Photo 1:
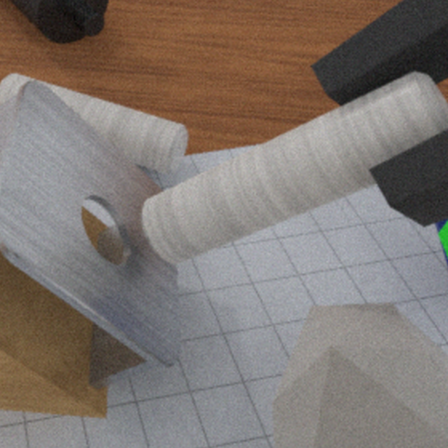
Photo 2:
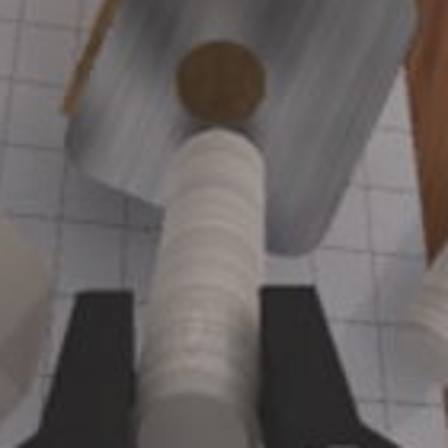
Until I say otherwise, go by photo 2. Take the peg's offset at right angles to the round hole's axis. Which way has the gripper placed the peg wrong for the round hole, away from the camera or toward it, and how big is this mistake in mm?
Away from the camera, 14 mm.

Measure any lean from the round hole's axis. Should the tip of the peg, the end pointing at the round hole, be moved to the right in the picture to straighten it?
No

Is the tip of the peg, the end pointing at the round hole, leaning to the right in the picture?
Yes

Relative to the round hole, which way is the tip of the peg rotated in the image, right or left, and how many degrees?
Right, 3 degrees
